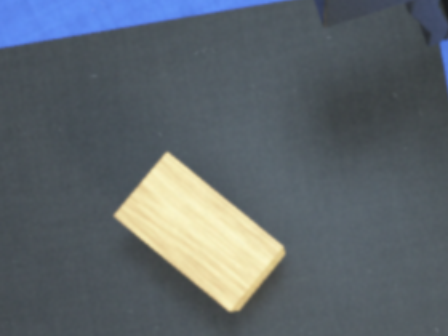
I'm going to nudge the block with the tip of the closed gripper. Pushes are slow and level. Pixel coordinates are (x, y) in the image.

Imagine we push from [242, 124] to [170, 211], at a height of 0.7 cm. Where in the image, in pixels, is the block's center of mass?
[205, 235]

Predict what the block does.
It slides, and turns counterclockwise by about 45° (seen from above).
